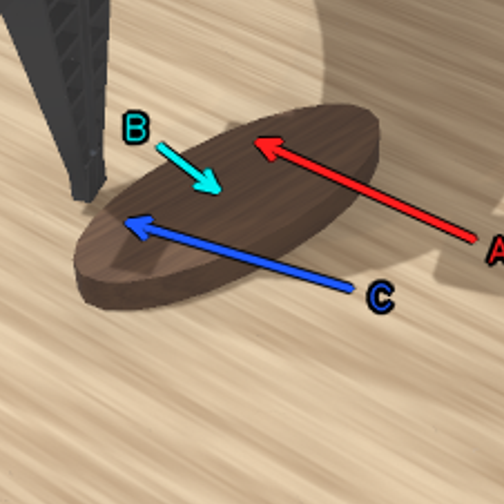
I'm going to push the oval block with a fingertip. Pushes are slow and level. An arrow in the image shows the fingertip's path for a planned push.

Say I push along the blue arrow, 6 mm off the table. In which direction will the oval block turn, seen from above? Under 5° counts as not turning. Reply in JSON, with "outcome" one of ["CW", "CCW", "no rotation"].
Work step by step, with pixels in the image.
The push goes from (350, 288) to (129, 222).
In the image, it goes mostly left.
The center of mass is at (236, 200).
The push's line passes below the center of mass.
Pushing left, below the center of mass, turns it clockwise.
Answer: {"outcome": "CW"}
